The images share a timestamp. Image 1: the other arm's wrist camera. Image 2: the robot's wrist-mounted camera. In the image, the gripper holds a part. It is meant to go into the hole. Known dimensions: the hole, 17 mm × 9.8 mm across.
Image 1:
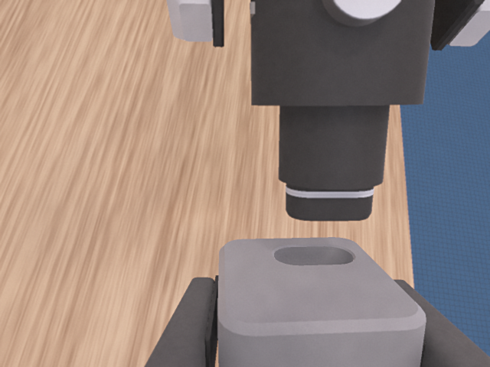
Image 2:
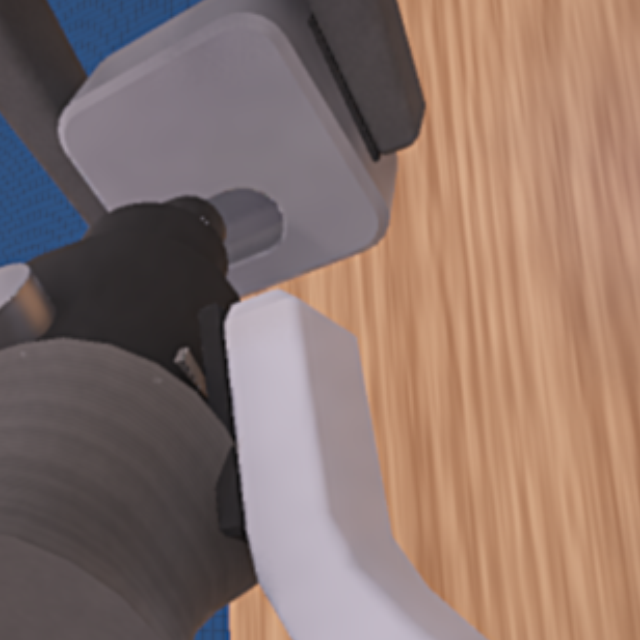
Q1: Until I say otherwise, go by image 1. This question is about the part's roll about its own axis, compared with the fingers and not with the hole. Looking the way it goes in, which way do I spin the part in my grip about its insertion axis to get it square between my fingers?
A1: Counterclockwise

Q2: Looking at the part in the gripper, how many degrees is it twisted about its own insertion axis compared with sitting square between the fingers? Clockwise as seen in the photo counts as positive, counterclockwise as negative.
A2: 5°

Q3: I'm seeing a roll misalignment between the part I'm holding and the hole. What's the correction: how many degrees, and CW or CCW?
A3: 5° CCW

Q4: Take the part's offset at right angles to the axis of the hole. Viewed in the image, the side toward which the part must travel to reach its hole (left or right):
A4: Left

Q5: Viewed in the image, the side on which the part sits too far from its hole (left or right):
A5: Right

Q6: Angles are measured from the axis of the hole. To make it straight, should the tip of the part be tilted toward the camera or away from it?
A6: The tip should be tilted 2° toward the camera.

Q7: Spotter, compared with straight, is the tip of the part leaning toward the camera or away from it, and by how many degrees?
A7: Away from the camera, 2°

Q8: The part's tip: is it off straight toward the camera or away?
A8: Away, by 2°.

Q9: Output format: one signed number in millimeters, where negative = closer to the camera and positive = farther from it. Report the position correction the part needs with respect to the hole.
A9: 7.6

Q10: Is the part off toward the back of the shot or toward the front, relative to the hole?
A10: Toward the front
